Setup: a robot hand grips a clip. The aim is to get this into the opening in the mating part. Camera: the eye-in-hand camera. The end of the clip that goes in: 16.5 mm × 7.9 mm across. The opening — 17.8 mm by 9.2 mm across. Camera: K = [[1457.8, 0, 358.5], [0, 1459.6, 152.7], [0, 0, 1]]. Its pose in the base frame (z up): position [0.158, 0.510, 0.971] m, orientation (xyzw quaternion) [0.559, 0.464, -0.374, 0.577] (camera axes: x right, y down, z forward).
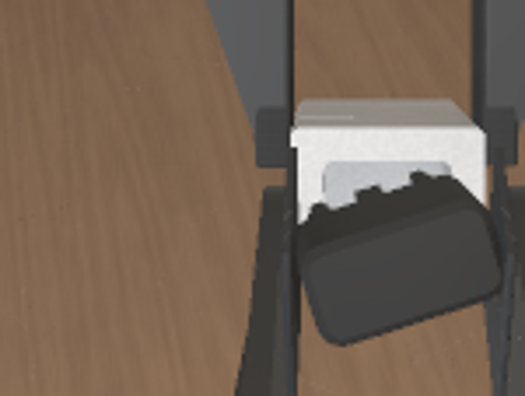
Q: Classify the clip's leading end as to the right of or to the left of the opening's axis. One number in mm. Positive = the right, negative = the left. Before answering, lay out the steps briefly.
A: Leading end at (375, 216), opening at (387, 193)
Gap along the axis ≈ 16.4 mm
Pushed straight in, it lands at (371, 197)
Its miss has a component of 15.9 px to the left
Scale that way ≈ 7.26 px/mm
Offset = 15.9 / 7.26 = 2.2 mm
Answer: -2.2
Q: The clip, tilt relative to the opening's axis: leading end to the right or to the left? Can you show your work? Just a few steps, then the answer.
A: Leading end at (375, 216)
30 mm back along its center line: (398, 261)
If it were straight, that would be at (383, 261)
The difference has a component of 15.3 px to the right
At about 9.41 px/mm, that's 15.3 / 9.41 = 1.6 mm
Its rear end leans asin(1.6 / 30) = 3° that way, so its leading end points to the left
Answer: Left
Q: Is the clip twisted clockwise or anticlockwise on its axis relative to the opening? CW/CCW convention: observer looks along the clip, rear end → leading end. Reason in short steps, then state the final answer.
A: Across its leading end, its midline runs from (319, 234) to (430, 198)
Matched to the opening, that would run from (316, 217) to (433, 216)
So it's rolled about 17° anticlockwise
Answer: Anticlockwise
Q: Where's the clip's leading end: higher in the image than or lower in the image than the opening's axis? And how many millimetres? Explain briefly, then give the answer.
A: Leading end at (375, 216), opening at (387, 193)
Gap along the axis ≈ 16.4 mm
Pushed straight in, it lands at (371, 197)
Its miss has a component of 3.9 px toward the bottom of the picture
Scale that way ≈ 7.19 px/mm
Offset = 3.9 / 7.19 = 0.5 mm
Answer: Lower, 0.5 mm
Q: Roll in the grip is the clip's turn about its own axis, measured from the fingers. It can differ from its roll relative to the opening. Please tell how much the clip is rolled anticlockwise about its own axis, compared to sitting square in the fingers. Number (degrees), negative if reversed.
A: 17
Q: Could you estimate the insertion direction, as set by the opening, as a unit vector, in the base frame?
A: [0.00, -1.00, -0.07]
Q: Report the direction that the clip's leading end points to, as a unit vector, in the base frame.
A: [-0.02, -1.00, -0.02]
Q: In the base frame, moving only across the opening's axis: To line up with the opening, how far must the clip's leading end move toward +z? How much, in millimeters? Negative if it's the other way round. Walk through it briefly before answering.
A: Move to the right ≈ 2.2 mm, along [0.29, 0.07, -0.95]
Move toward the bottom of the picture ≈ -0.5 mm, along [0.96, -0.02, 0.29]
z: 2.2 × -0.95 + -0.5 × 0.29 = -2.2 mm
Answer: -2.2
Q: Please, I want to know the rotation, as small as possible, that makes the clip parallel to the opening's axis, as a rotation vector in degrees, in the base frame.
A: [3, 0, 1]
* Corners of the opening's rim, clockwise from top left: (322, 160), (452, 160), (452, 226), (322, 227)
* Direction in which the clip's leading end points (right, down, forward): [-0.07, -0.12, 0.99]
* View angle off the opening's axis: 9°
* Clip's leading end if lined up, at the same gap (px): (392, 212)
